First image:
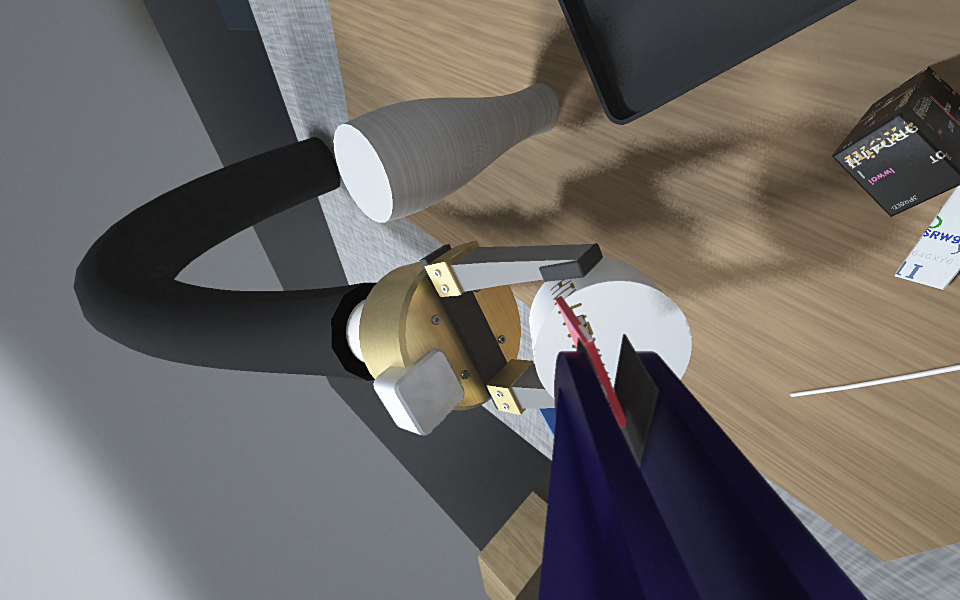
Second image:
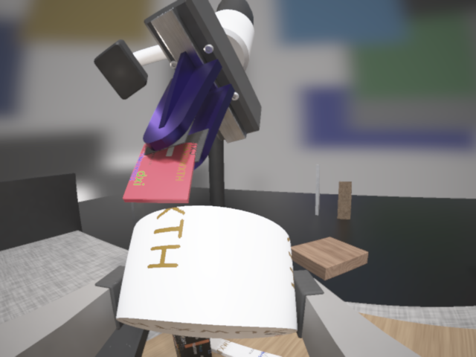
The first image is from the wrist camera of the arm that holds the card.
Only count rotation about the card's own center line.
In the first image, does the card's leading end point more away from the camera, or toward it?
away
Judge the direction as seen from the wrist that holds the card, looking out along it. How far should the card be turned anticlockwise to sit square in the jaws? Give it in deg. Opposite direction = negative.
-25
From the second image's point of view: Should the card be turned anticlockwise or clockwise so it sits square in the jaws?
anticlockwise
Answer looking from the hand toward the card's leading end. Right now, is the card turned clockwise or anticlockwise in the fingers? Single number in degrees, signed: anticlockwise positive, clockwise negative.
25
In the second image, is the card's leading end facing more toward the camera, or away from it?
toward
